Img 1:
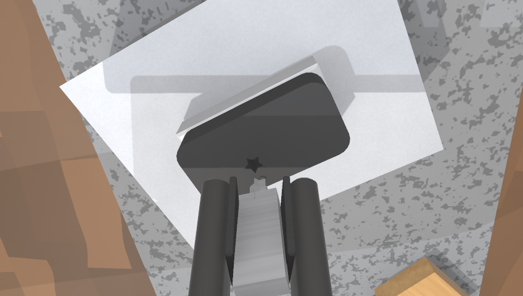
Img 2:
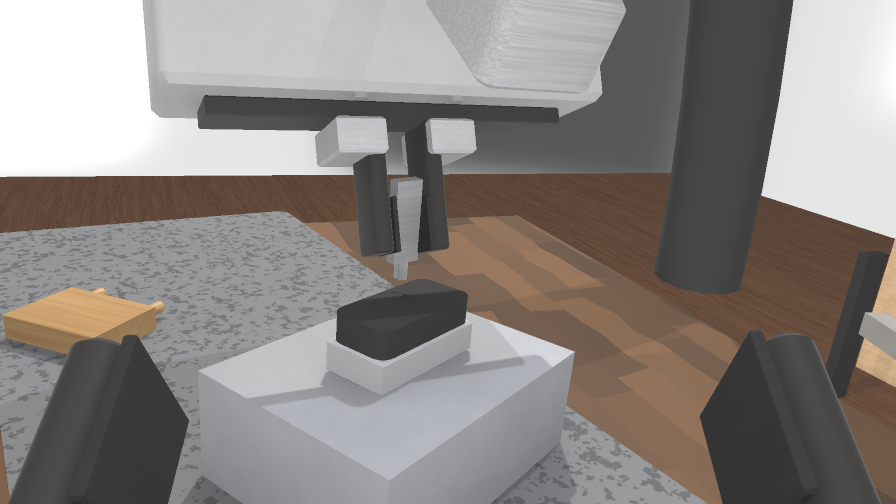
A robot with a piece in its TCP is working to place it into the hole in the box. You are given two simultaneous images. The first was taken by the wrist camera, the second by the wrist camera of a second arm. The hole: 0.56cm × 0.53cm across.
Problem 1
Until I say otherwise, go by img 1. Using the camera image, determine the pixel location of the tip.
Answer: (259, 184)
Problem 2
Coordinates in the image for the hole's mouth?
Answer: (253, 164)
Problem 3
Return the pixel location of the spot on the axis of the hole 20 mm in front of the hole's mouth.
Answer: (252, 206)
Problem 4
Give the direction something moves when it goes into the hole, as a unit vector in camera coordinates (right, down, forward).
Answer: [-0.01, -0.45, 0.89]
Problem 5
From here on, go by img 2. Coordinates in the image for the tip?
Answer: (400, 278)
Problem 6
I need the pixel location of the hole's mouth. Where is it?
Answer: (407, 296)
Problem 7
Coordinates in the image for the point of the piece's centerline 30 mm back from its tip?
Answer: (405, 196)
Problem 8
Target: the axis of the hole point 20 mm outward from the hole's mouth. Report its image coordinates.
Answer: (411, 242)
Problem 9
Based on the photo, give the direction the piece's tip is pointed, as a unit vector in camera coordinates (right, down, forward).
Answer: [-0.08, 0.94, 0.34]
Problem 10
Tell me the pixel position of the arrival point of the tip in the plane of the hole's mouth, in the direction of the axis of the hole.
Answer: (399, 293)
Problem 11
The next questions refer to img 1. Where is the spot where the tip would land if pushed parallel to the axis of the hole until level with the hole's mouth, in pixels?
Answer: (258, 173)
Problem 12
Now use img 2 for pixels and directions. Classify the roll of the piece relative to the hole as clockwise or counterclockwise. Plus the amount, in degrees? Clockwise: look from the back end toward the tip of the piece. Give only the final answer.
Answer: Clockwise, 14°
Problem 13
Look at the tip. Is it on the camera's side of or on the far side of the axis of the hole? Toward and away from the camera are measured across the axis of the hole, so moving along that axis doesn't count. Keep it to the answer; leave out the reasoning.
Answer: Far side
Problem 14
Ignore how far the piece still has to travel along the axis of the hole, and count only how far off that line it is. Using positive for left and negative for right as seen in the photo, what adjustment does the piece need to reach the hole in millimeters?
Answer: -2.6 mm
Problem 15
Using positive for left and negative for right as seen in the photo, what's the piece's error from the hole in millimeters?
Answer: +2.6 mm
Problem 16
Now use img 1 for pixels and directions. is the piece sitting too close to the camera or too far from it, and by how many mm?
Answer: too far from the camera, 3.0 mm
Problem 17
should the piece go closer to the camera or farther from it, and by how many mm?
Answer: closer to the camera, 3.0 mm
